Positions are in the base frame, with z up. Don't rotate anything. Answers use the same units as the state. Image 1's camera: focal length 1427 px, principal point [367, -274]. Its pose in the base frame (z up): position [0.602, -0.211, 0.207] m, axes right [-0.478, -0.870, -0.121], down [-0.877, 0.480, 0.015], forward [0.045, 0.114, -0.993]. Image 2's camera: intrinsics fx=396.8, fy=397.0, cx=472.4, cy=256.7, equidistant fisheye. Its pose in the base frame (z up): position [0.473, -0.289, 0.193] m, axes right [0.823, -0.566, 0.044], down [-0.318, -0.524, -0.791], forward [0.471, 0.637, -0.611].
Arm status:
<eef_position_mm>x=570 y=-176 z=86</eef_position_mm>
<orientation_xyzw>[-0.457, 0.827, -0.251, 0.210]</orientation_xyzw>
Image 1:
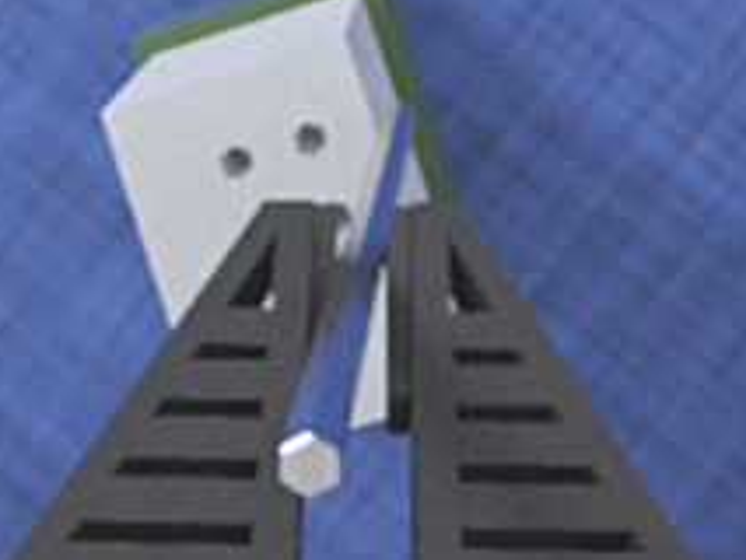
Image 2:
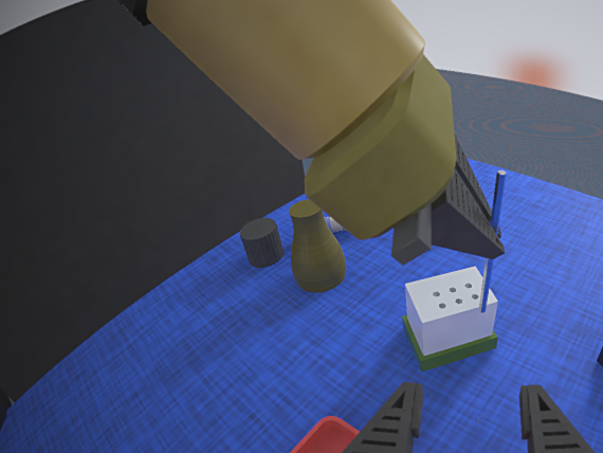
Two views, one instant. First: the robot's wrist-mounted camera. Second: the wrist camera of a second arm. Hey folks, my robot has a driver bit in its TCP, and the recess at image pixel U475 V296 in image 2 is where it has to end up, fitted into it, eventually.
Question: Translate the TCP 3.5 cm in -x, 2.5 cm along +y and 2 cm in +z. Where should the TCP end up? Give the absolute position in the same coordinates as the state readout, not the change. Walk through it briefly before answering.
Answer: Now at x=570 y=-176 z=86
Move by x=-35 y=25 z=20
x: 570 - 35 = 535
y: -176 + 25 = -151
z: 86 + 20 = 106
Answer: x=535 y=-151 z=106
